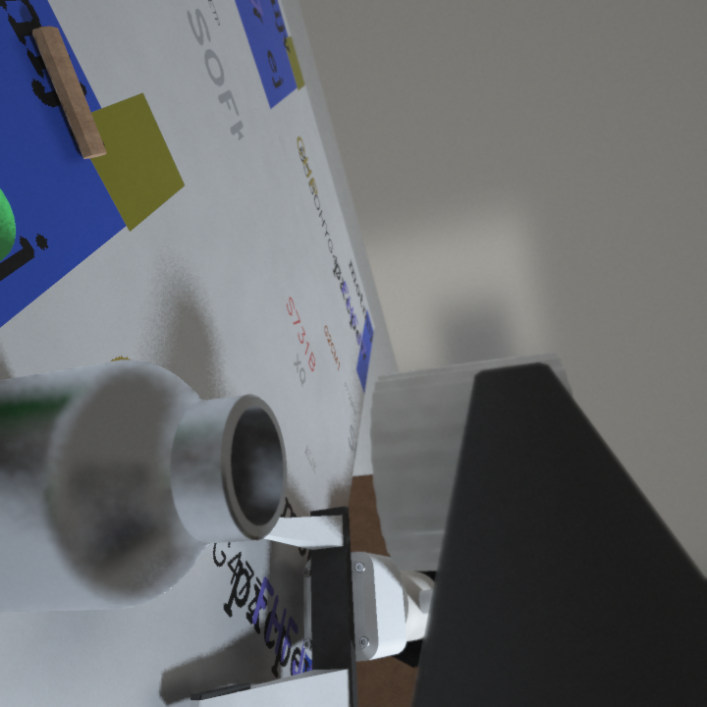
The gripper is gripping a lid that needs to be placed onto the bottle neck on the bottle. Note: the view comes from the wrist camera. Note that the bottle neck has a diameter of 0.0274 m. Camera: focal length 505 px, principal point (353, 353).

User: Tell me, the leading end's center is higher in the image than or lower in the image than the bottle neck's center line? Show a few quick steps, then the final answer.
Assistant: Leading end at (394, 468), bottle neck at (259, 464)
Gap along the axis ≈ 26.1 mm
Pushed straight on, it lands at (260, 480)
Its miss has a component of 16.4 px down in the image
Scale that way ≈ 5.36 px/mm
Offset = 16.4 / 5.36 = 3.1 mm
=> Lower
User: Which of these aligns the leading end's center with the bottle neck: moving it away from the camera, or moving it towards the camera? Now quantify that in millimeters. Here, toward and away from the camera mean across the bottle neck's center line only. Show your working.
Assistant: Leading end at (394, 468), bottle neck at (259, 464)
Gap along the axis ≈ 26.1 mm
Pushed straight on, it lands at (260, 480)
Its miss has a component of 0.5 px towards the camera
Scale that way ≈ 2.33 px/mm
Offset = 0.5 / 2.33 = 0.2 mm
=> Away, 0.2 mm
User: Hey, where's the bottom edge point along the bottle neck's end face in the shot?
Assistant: (263, 536)
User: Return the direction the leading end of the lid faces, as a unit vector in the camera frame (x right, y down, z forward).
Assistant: [-0.96, 0.14, 0.25]
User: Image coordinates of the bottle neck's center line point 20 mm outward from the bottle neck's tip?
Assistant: (360, 454)
